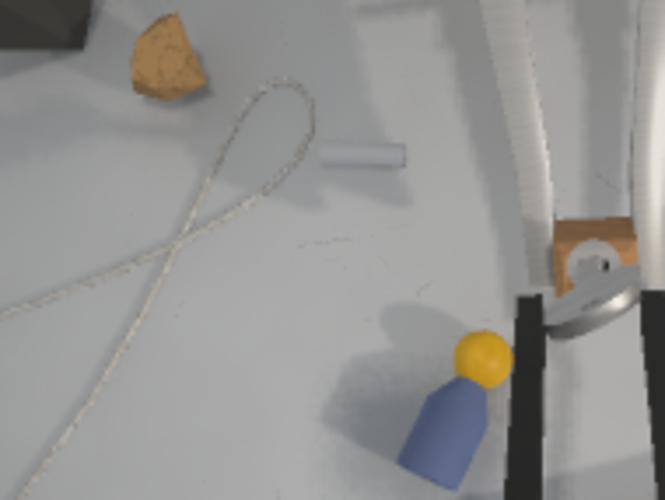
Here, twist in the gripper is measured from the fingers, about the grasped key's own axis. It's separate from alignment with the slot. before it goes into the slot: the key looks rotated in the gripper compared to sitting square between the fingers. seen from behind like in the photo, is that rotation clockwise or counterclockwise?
counterclockwise
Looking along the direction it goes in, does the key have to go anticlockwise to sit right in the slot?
No
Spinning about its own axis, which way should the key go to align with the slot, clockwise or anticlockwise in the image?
It should go clockwise.
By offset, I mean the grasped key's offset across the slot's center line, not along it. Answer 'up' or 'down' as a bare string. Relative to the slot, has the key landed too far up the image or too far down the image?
up
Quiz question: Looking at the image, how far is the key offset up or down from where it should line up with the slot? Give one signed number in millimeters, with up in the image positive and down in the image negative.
+3 mm
